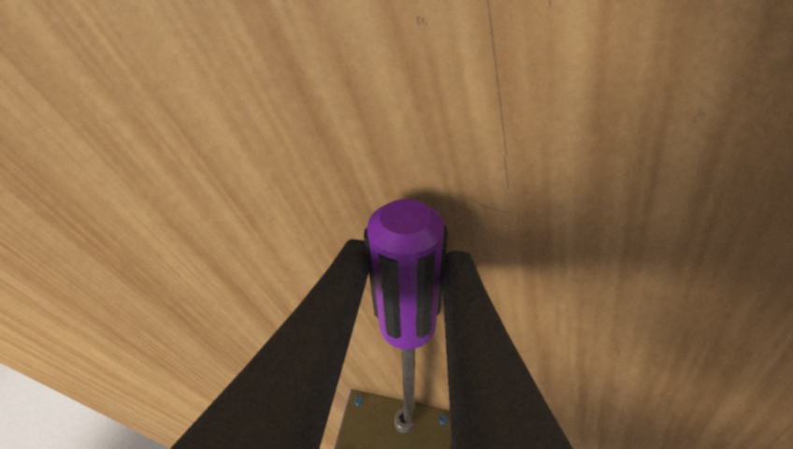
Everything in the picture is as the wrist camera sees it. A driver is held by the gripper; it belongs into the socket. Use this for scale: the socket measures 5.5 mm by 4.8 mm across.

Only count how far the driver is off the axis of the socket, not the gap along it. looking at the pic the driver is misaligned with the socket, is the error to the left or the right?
to the right

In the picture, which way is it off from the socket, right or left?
right

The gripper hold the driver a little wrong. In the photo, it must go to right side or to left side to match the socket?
Left side

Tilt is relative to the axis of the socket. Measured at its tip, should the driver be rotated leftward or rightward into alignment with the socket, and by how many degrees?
Leftward, 3°
